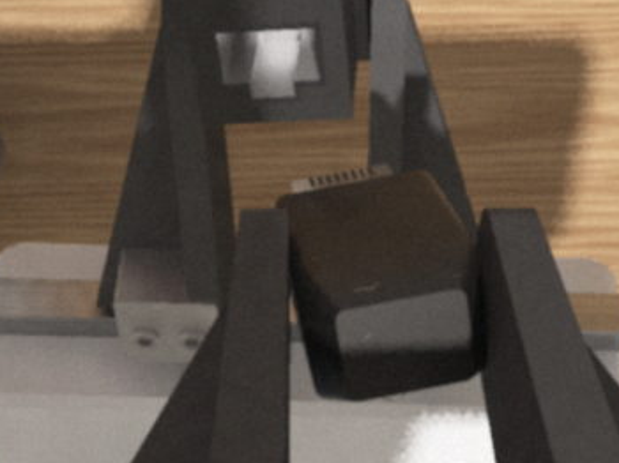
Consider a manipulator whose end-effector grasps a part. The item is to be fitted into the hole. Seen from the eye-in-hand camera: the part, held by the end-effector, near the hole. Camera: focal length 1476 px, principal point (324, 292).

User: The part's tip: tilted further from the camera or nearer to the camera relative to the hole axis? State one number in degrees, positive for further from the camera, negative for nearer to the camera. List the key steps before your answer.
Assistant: Tip at (343, 197)
30 mm back along its center line: (380, 285)
If it were straight, that would be at (327, 359)
The difference has a component of 70.0 px nearer to the camera
At about 7.62 px/mm, that's 70.0 / 7.62 = 9.2 mm
Its rear end leans asin(9.2 / 30) = 18° that way, so its tip points further from the camera
Answer: +18

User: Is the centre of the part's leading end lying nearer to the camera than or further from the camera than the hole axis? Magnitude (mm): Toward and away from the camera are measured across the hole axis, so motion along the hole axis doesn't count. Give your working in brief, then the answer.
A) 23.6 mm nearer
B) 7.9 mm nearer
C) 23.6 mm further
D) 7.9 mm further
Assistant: Tip at (343, 197), hole at (268, 56)
Gap along the axis ≈ 17.0 mm
Pushed straight in, it lands at (350, 123)
Its miss has a component of 54.4 px further from the camera
Scale that way ≈ 6.86 px/mm
Offset = 54.4 / 6.86 = 7.9 mm
Answer: D

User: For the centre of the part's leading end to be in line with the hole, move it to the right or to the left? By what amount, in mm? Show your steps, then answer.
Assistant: Tip at (343, 197), hole at (268, 56)
Gap along the axis ≈ 17.0 mm
Pushed straight in, it lands at (350, 123)
Its miss has a component of 90.5 px to the right
Scale that way ≈ 7.88 px/mm
Offset = 90.5 / 7.88 = 11.5 mm
Answer: left, 11.5 mm

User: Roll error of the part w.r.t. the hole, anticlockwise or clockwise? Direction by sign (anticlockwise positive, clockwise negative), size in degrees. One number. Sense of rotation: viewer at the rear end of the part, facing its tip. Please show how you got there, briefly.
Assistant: Across its tip, its midline runs from (295, 206) to (390, 188)
Matched to the hole, that would run from (295, 203) to (390, 191)
So it's rolled about 4° anticlockwise
Answer: +4

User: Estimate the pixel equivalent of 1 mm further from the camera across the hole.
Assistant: 7.1

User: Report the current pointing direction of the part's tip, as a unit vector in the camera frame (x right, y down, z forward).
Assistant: [-0.11, -0.36, 0.93]

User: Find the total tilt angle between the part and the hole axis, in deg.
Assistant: 20°
